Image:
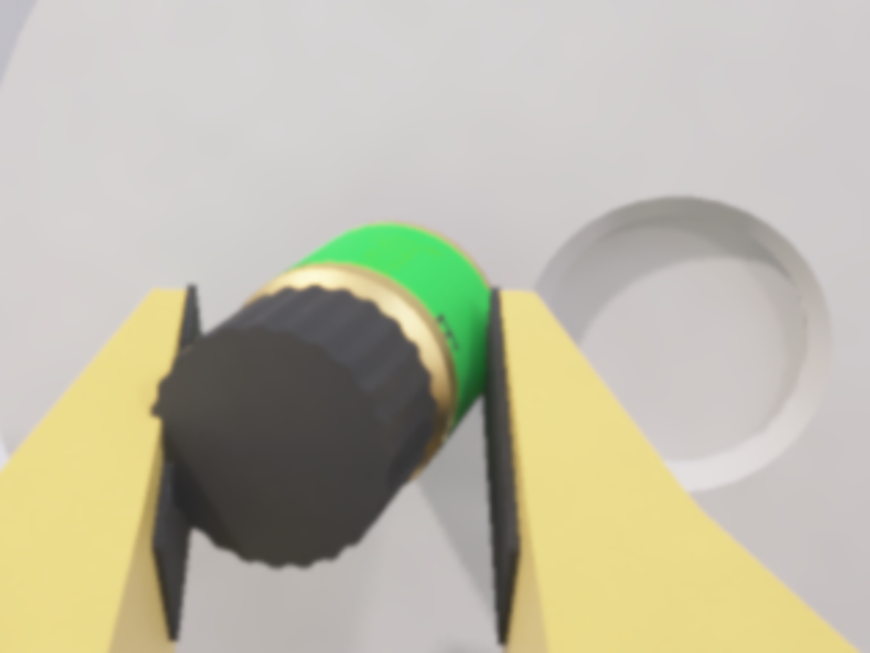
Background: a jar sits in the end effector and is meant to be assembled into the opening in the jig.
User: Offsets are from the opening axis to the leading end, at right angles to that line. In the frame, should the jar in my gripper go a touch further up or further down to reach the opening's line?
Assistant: down

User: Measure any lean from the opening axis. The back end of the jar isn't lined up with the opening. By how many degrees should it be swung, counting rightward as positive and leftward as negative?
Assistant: +8°

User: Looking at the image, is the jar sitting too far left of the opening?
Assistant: Yes

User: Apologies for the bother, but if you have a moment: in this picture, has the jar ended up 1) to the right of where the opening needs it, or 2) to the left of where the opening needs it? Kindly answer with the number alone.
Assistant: 2

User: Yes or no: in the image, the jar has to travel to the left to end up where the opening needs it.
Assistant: No

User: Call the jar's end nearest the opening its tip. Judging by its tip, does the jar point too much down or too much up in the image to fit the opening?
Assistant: up

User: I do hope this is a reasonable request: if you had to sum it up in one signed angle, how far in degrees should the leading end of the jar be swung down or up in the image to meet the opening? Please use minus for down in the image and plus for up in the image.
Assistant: -5°

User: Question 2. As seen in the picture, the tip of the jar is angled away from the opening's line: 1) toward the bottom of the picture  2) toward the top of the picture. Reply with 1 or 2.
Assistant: 2
